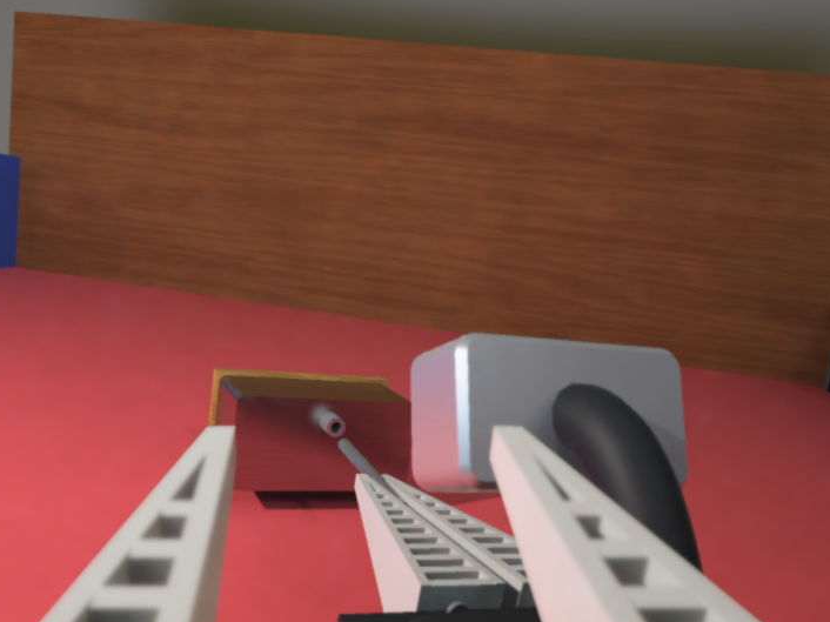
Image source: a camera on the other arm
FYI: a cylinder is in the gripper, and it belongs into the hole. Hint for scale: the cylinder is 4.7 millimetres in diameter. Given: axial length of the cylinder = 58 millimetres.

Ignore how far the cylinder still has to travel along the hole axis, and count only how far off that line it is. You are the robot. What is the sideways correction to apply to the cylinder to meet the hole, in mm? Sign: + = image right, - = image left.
+7 mm
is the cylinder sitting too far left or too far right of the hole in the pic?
too far left
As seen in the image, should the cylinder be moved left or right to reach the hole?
Right
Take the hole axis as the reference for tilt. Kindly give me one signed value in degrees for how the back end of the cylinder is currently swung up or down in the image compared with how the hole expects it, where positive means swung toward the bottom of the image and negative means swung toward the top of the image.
+2.7°
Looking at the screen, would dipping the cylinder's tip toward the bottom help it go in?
Yes
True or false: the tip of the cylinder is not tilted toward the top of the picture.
False
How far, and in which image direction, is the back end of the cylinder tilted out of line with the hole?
1.8° to the left
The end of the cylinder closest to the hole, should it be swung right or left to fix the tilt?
It should be swung left.
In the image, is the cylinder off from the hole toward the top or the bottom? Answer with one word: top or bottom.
top
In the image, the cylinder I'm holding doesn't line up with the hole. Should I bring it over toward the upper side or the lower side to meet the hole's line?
lower
